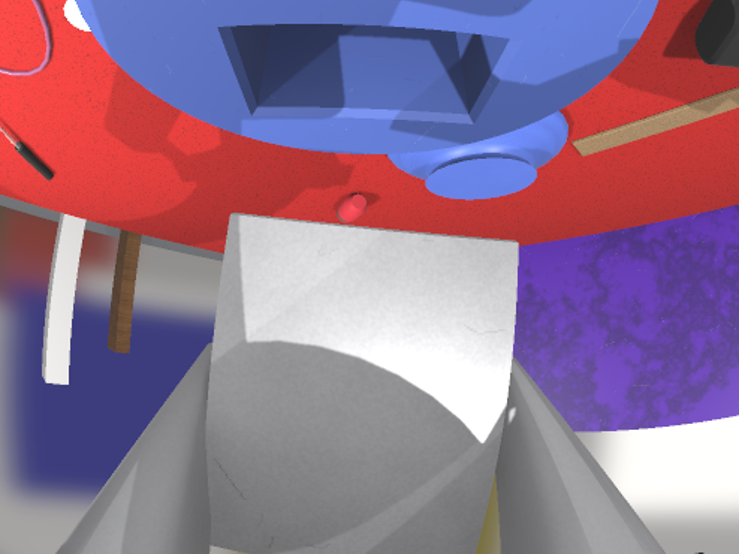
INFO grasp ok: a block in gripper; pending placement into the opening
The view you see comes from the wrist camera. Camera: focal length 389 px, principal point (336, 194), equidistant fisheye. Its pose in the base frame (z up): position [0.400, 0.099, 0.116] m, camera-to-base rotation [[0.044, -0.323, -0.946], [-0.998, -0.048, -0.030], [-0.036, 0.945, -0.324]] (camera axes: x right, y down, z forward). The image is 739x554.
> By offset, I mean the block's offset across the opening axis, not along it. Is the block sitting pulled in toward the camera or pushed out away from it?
Pushed out away from the camera, 5 mm.
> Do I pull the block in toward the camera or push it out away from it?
Pull it in toward the camera, 5 mm.
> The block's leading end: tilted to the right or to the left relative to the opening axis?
Right
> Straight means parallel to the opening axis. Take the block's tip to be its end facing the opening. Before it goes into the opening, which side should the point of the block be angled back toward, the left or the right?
It should be angled back toward the left.
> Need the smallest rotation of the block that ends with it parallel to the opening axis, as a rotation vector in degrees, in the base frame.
[4, 4, 0]
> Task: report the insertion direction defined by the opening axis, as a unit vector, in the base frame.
[0.00, 0.00, -1.00]
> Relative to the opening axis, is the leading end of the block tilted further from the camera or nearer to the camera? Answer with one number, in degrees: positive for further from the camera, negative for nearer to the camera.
-3
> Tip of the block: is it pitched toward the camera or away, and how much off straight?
Toward, 3°
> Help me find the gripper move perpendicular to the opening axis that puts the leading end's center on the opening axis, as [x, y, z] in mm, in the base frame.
[4.6, 1.5, 0.0]
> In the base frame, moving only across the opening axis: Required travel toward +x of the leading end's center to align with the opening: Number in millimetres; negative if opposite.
5
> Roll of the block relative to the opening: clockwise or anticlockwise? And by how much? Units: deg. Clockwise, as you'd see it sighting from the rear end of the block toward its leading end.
Clockwise, 1 degree
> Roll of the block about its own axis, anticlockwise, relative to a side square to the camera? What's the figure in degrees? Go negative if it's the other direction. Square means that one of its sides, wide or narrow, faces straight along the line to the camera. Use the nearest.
-5
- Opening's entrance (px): (368, 79)
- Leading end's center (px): (371, 239)
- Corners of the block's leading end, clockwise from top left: (233, 212), (515, 240), (469, 256), (259, 236)
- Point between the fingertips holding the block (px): (357, 356)
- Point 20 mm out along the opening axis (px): (368, 153)
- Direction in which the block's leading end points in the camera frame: [0.10, -0.96, 0.27]
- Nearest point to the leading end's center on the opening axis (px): (367, 234)
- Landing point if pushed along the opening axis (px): (372, 90)
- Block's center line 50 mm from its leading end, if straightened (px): (364, 467)
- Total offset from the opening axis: 5 mm
